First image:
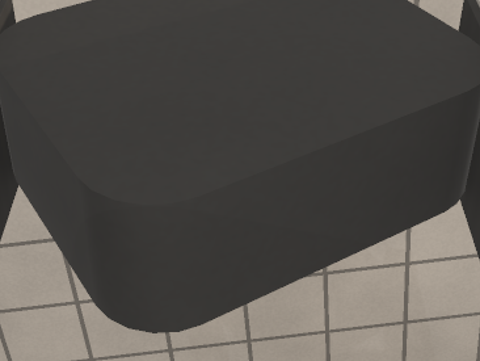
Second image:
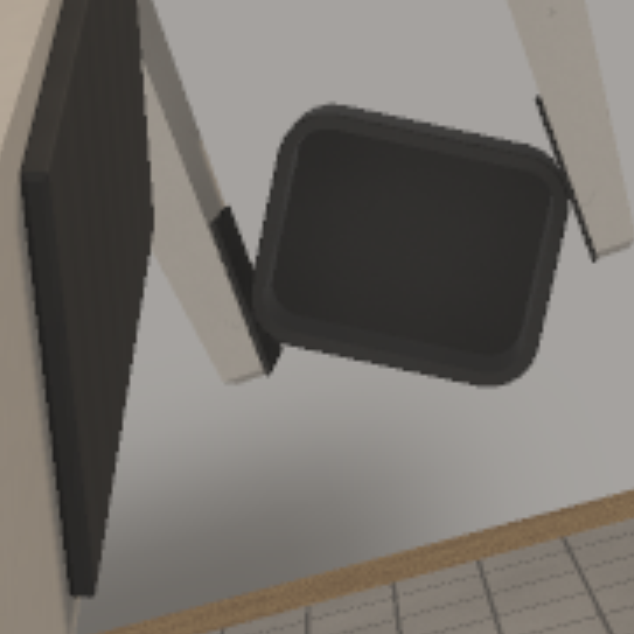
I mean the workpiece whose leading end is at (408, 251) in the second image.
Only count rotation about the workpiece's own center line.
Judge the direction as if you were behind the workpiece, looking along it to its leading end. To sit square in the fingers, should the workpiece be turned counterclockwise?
no
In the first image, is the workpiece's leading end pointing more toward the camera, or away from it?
away
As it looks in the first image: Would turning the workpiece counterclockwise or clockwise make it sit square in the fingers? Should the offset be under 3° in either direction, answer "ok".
clockwise
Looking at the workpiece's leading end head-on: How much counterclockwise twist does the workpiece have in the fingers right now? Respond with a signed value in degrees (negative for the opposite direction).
-31.8
